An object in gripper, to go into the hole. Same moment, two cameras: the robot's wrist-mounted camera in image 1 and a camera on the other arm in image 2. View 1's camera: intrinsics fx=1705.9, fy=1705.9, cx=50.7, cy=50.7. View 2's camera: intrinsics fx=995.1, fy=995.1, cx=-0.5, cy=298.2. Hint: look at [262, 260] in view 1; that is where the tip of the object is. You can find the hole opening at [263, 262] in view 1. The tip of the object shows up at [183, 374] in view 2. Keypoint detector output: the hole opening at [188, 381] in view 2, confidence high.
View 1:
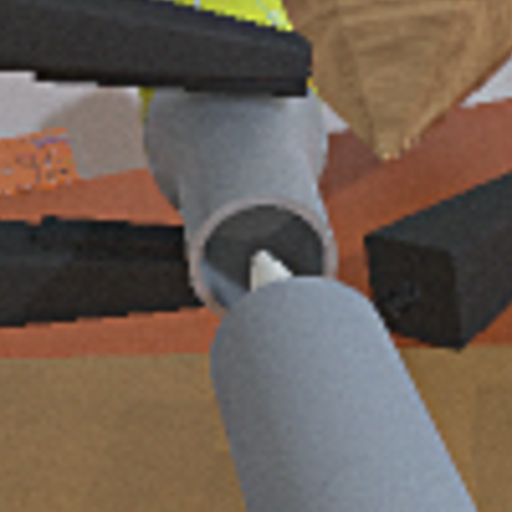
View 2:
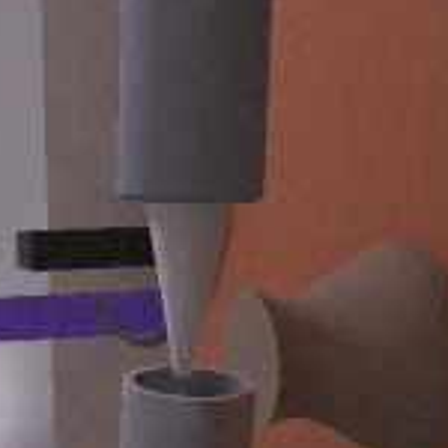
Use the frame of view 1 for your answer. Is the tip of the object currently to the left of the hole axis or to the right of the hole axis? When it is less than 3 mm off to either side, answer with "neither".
neither
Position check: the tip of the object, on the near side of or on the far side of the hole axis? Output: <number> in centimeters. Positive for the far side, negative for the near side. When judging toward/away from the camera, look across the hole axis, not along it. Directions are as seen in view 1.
-0.1
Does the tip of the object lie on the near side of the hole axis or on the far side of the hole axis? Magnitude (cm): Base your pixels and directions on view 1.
Near side, 0.1 cm
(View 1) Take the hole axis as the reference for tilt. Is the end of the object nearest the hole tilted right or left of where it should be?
left
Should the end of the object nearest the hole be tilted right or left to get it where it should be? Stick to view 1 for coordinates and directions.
right
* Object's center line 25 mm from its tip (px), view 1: [300, 360]
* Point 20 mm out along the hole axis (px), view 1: [281, 340]
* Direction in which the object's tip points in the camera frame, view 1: [-0.04, -0.31, 0.95]
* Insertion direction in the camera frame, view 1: [0.02, -0.31, 0.95]
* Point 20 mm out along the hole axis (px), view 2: [195, 236]
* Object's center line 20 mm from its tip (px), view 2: [188, 227]
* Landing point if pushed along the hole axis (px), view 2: [183, 381]
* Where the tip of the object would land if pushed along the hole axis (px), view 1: [261, 256]
